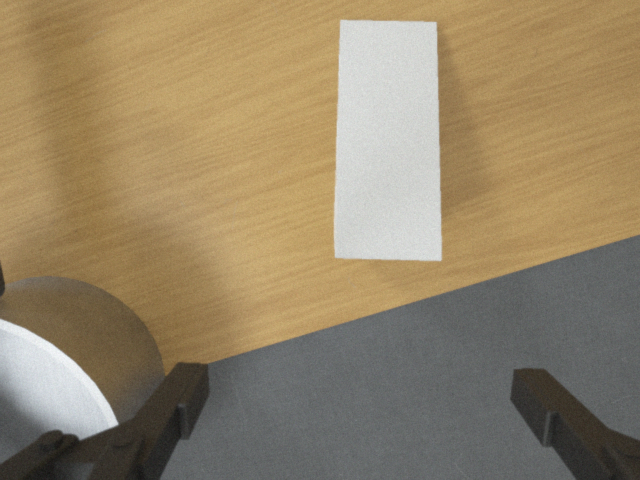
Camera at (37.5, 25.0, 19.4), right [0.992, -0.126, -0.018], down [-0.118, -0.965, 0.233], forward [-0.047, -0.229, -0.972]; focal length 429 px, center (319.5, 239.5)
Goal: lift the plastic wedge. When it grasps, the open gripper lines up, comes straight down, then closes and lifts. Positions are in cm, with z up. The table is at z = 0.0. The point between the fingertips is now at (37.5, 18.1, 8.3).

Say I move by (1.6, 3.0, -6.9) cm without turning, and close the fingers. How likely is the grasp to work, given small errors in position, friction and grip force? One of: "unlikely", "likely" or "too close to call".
likely

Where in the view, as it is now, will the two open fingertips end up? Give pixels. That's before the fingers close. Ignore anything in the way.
(276, 224) and (480, 226)

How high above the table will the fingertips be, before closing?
1.4 cm
